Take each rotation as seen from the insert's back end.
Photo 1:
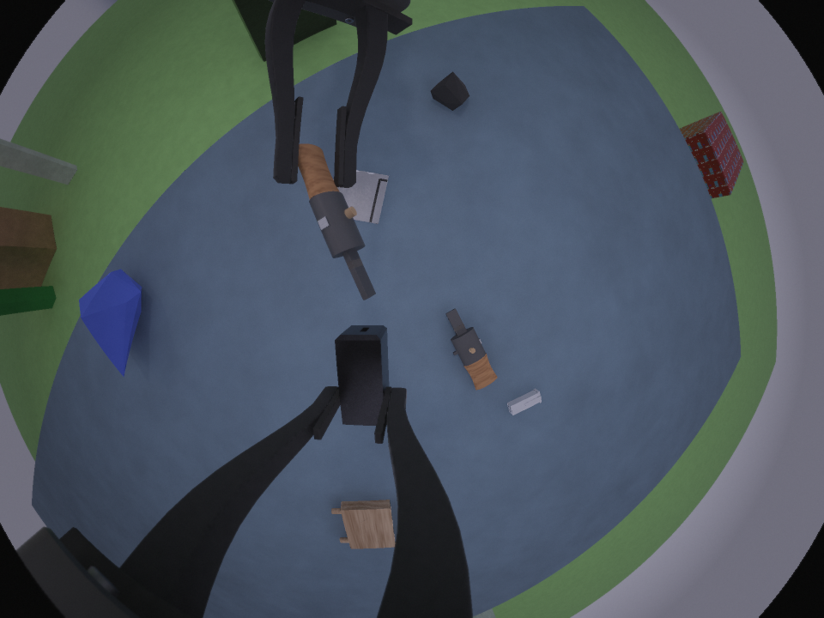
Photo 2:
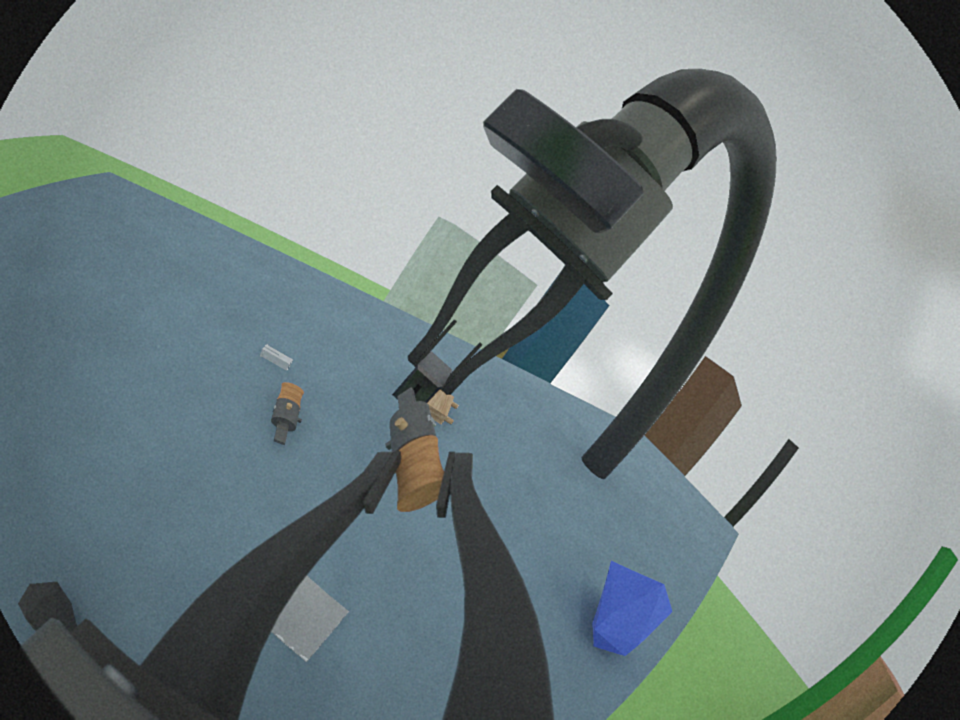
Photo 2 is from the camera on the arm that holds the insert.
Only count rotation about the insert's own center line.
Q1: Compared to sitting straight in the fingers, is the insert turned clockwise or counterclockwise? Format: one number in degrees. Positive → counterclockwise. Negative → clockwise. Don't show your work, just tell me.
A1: 29

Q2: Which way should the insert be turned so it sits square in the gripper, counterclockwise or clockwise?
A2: clockwise
